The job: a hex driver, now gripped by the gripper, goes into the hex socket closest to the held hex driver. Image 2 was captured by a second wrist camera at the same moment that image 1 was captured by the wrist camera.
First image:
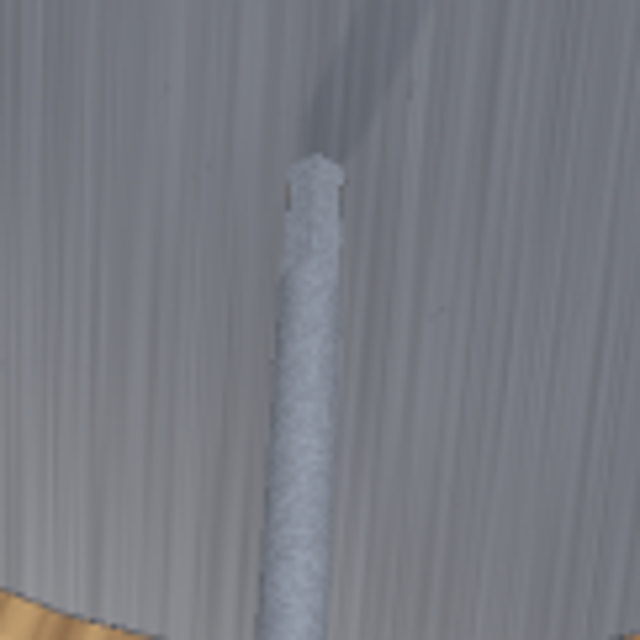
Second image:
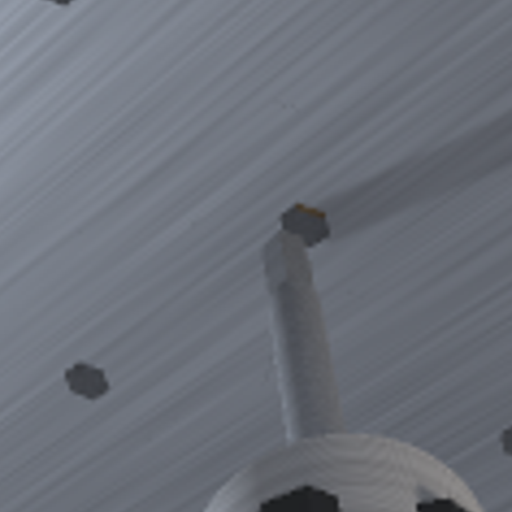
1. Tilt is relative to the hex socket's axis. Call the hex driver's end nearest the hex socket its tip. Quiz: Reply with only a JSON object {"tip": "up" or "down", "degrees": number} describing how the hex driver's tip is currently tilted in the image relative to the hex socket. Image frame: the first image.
{"tip": "up", "degrees": 23}
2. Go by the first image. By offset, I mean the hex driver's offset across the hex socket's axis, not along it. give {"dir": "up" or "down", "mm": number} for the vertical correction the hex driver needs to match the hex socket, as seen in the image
{"dir": "down", "mm": 1.5}
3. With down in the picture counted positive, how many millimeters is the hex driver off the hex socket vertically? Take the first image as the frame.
-1.5 mm
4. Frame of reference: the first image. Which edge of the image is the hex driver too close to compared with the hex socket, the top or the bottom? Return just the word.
top
